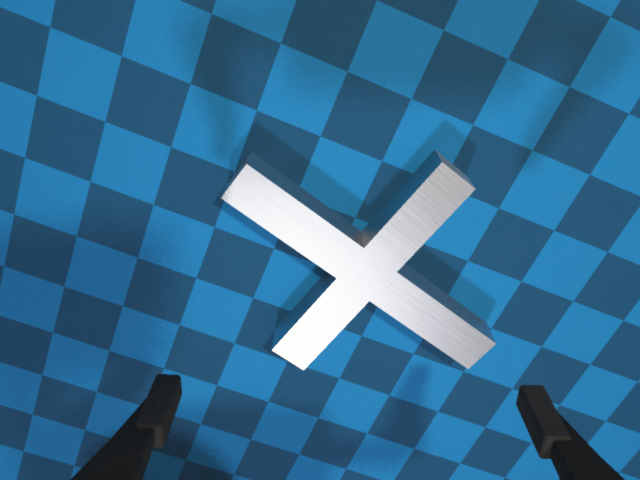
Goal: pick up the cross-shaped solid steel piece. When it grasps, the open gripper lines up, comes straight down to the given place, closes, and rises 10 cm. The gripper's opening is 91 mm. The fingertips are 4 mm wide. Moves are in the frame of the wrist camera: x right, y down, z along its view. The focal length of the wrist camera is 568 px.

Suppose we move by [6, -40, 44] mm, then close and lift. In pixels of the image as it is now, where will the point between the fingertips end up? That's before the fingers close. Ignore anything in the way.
[361, 242]

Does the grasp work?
Yes
